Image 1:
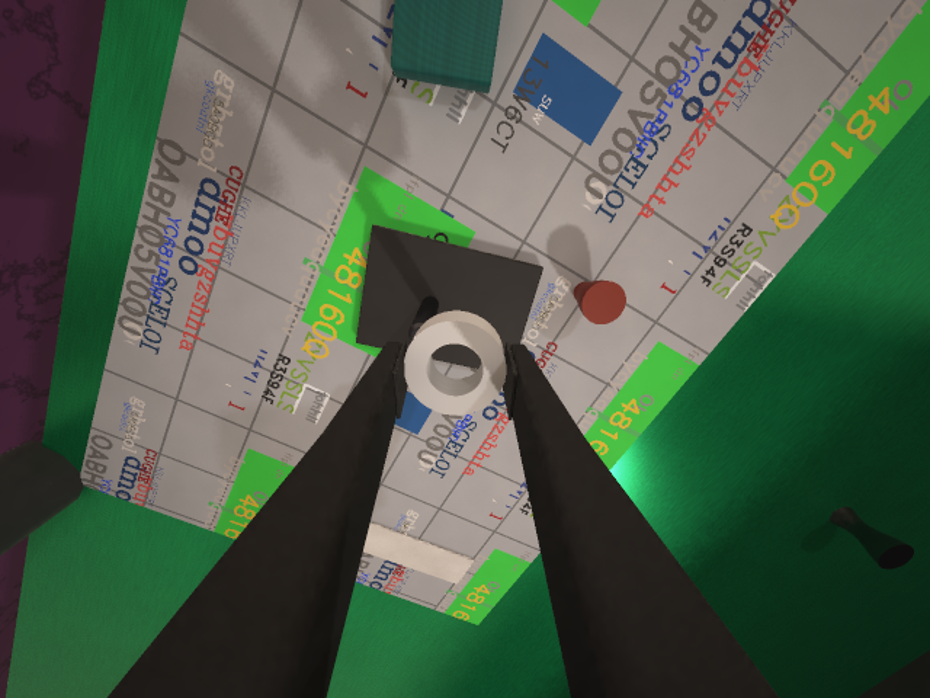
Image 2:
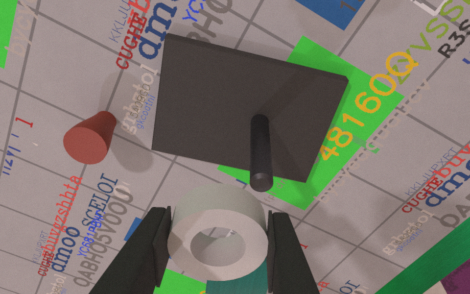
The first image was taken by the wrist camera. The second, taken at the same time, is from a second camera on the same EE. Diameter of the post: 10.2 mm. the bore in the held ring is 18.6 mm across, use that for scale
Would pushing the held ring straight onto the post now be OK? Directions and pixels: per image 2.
Not yet. Tilt the held ring's back end 3° left, pivoting on its leading end. Shift the held ring 1.59 cm right. Then slide it straight on.
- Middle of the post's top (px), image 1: [419, 335]
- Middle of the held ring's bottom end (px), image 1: [457, 355]
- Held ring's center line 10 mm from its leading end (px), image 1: [455, 366]
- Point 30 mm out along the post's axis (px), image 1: [410, 362]
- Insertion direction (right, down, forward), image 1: [-0.02, -0.34, 0.94]
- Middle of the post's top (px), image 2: [261, 185]
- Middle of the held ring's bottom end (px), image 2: [219, 219]
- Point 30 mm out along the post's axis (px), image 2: [263, 238]
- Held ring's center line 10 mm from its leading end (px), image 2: [218, 239]
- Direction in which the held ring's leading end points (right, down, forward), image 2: [-0.01, -0.52, 0.86]
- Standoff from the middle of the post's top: 2.20 cm
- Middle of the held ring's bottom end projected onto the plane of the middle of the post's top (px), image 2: [223, 183]
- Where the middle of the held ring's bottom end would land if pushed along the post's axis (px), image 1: [457, 336]
